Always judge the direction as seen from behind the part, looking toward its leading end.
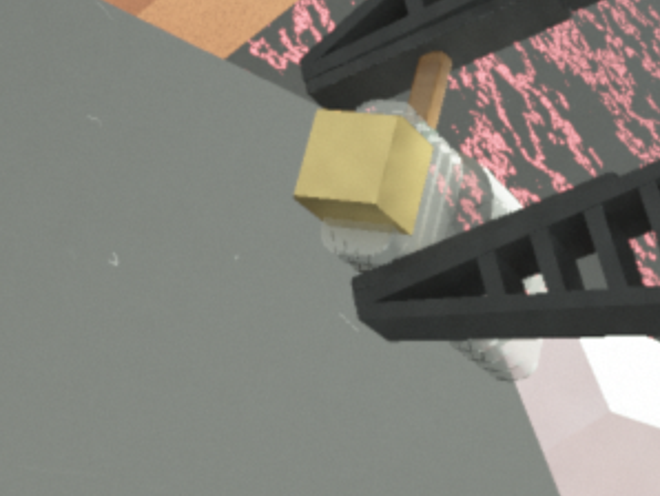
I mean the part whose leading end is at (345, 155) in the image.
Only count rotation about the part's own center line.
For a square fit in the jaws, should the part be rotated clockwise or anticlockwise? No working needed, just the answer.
Clockwise
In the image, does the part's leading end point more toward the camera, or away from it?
Toward
